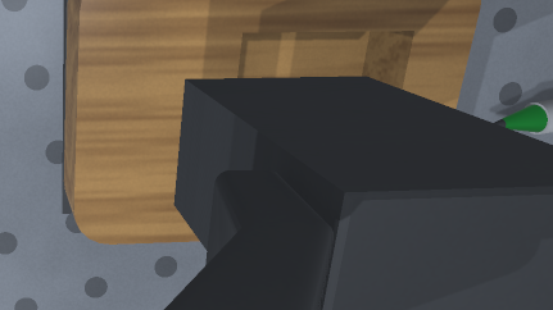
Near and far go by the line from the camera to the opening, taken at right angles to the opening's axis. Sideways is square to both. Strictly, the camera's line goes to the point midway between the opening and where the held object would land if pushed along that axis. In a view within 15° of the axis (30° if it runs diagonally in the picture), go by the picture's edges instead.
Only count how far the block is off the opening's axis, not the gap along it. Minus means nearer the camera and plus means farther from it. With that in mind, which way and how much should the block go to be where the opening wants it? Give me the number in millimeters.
+19 mm
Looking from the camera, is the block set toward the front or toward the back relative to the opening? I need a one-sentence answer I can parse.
It is set toward the front.
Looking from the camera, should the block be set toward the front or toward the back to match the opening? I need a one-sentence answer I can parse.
It should be set toward the back.
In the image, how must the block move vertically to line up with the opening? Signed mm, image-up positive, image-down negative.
+15 mm
